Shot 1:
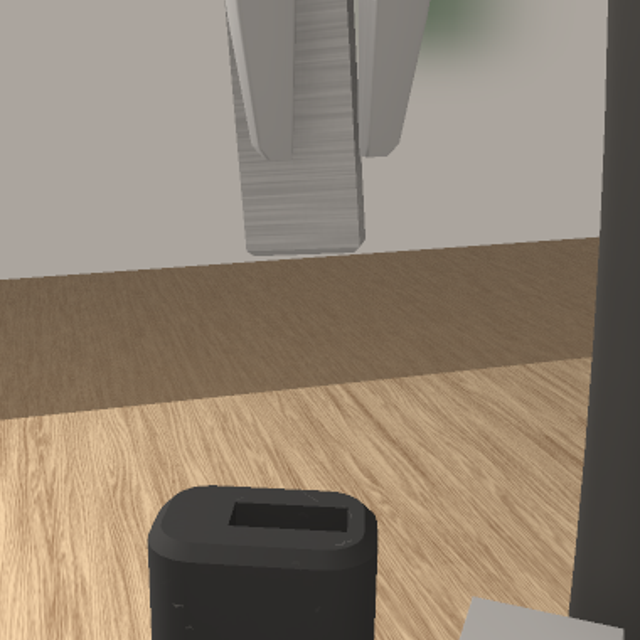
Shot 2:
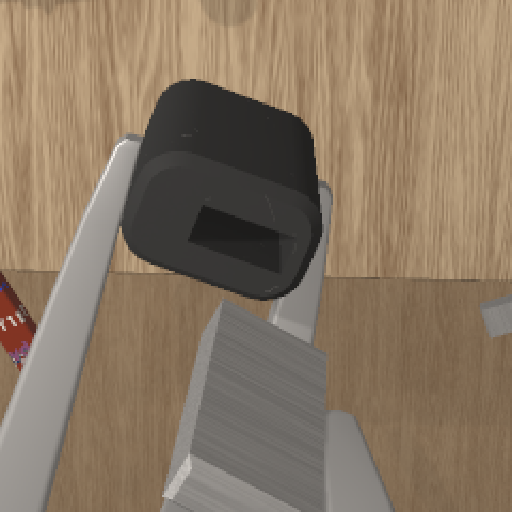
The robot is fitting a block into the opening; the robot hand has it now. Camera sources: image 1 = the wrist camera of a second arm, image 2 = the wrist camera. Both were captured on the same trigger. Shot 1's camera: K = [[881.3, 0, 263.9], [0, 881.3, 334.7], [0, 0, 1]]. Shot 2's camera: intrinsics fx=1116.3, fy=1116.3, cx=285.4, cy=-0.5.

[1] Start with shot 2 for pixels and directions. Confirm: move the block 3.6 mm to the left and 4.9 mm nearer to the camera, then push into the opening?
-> No. That move goes the wrong way. Swing the block's back end 4 deg to the right, pivoting on its leading end. Turn it 7 deg anticlockwise, as seen from its back end. Shift the block 3.6 mm to the left and 4.9 mm further from the camera. Then push it straight in.
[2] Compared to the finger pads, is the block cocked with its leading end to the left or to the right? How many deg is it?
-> 4 deg right
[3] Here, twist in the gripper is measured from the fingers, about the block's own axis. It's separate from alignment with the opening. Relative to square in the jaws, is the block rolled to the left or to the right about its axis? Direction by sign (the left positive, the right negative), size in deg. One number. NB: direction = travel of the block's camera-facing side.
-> -29
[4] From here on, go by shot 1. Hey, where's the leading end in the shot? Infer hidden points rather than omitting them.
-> (306, 251)
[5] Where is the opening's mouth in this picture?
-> (289, 516)
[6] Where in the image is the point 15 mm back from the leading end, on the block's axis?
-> (299, 139)
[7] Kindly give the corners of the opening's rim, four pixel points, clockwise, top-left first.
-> (235, 502), (348, 508), (347, 532), (227, 525)
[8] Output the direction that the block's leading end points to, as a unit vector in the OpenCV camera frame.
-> [0.08, 0.96, 0.27]
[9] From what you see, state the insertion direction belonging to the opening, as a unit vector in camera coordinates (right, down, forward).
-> [0.00, 0.96, 0.28]
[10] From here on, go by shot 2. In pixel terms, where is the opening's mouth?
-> (242, 239)
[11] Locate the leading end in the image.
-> (264, 339)
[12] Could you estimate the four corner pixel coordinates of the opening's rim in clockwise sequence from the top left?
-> (202, 204), (297, 238), (280, 274), (187, 241)
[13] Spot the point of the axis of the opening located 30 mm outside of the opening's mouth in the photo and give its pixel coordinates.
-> (238, 341)
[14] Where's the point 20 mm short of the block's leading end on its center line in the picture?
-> (252, 432)
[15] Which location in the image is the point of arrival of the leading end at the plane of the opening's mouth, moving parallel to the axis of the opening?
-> (264, 212)
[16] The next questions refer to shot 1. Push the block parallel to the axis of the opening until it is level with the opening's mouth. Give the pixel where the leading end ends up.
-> (303, 498)
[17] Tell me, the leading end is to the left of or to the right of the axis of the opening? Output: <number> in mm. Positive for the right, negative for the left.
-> 2.1
